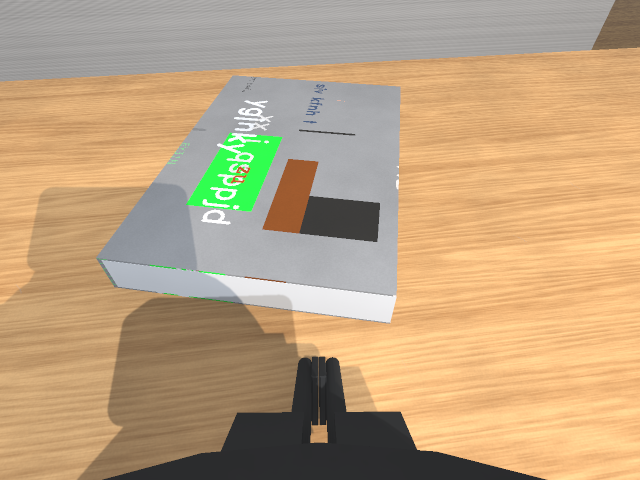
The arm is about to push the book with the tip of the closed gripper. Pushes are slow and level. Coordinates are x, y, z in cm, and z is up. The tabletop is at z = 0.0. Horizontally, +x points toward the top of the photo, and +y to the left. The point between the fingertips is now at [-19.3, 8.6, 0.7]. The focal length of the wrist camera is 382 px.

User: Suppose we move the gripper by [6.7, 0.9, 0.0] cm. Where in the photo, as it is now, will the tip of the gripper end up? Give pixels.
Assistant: [300, 243]

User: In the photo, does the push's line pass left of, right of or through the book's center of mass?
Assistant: Through it

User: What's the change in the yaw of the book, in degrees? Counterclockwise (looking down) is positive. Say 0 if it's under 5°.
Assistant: 0
